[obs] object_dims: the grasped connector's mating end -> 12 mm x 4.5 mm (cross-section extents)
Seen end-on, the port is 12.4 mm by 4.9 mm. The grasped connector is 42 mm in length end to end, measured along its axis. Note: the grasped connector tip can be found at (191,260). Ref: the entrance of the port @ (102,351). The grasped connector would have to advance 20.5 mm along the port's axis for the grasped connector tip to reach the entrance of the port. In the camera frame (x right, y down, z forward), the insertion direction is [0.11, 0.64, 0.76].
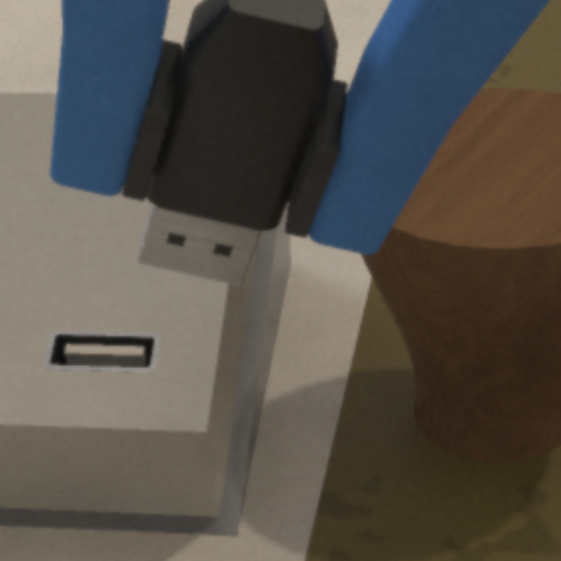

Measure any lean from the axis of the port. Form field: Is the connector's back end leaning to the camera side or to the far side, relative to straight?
The back end leans 7° to the camera side.
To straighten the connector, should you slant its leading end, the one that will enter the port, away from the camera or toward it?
toward
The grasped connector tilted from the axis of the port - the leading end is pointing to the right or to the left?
Left
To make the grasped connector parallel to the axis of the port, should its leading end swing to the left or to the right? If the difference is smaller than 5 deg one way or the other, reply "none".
Right
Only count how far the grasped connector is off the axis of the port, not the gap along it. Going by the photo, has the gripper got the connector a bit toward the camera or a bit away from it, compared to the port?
A bit toward the camera, 7 mm.
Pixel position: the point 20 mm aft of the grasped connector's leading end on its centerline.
(229,145)
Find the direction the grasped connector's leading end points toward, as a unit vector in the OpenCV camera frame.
[-0.18, 0.57, 0.80]
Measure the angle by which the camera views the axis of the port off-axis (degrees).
41
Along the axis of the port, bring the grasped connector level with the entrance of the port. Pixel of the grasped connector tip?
(208,376)
